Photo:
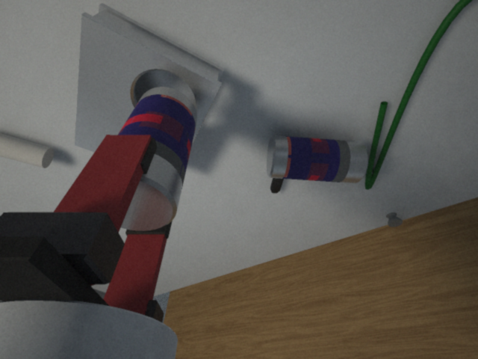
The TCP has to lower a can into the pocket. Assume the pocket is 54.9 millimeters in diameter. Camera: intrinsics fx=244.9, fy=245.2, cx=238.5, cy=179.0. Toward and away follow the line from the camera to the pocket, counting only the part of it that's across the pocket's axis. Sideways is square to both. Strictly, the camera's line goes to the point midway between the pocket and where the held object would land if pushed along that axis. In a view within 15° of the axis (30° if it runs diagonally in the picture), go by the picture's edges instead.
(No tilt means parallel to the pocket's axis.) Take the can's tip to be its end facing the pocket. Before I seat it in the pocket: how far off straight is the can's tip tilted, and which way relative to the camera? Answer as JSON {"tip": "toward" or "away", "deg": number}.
{"tip": "away", "deg": 3}
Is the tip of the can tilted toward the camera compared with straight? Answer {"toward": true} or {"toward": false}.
{"toward": false}
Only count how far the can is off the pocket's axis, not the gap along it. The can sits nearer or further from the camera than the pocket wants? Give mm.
Nearer, 4.1 mm.
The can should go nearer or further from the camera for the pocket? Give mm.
Further, 4.1 mm.
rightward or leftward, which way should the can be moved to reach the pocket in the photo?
leftward
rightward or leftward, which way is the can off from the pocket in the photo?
rightward
